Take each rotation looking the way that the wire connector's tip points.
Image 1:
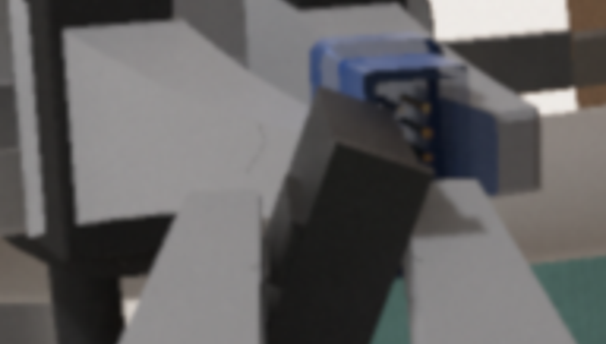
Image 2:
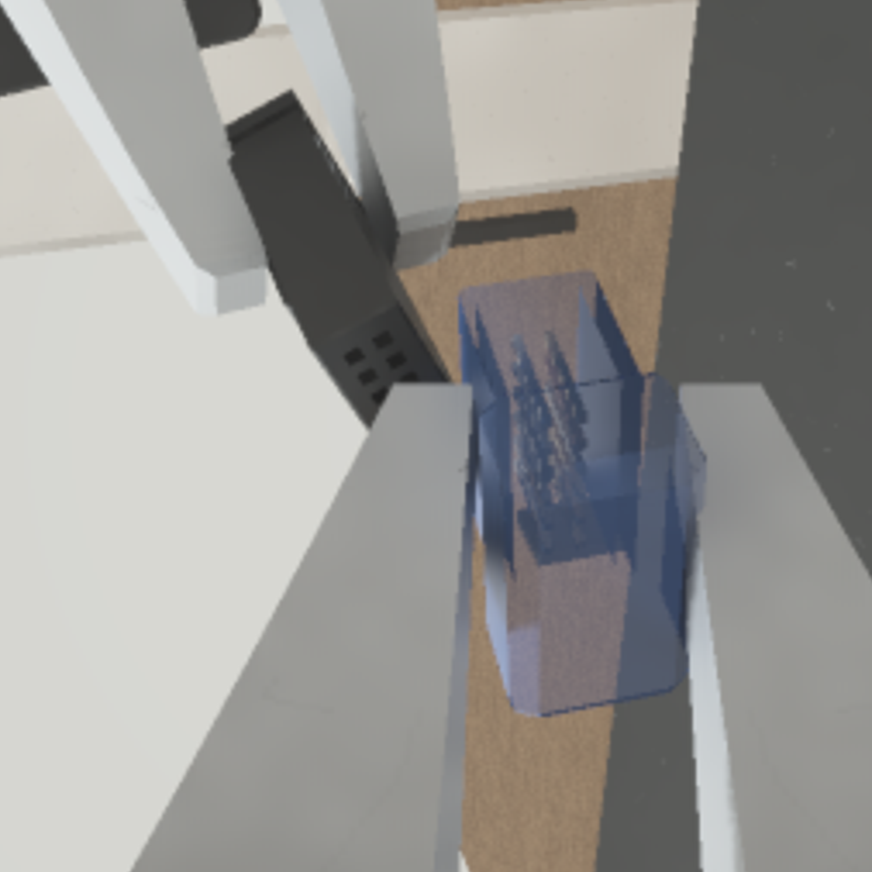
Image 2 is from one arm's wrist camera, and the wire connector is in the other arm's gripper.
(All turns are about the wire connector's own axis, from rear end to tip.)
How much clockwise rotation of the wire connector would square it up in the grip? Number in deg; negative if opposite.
-22
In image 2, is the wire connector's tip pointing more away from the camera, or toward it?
Toward
